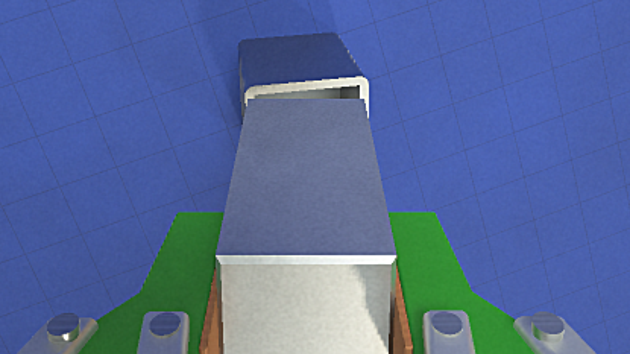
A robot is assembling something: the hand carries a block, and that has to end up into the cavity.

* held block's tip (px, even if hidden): (306, 149)
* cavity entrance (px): (309, 138)
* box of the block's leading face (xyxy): [251, 100, 360, 196]
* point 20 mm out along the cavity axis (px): (321, 174)
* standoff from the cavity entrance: 22.2 mm
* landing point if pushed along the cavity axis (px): (294, 112)
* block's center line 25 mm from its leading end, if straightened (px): (323, 204)
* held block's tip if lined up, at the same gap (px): (322, 178)

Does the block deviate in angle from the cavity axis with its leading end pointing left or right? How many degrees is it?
right, 9°

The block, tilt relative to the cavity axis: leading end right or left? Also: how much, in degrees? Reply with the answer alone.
right, 9°

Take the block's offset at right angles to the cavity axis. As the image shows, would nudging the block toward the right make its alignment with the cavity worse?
No

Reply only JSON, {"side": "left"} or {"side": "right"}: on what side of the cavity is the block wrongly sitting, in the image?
{"side": "left"}

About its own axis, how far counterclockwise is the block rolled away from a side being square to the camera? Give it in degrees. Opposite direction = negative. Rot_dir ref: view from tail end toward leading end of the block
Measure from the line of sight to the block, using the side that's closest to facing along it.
0

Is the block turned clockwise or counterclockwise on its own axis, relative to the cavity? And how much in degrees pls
clockwise, 2°

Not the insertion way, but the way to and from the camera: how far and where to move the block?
9.5 mm farther from the camera
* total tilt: 9°
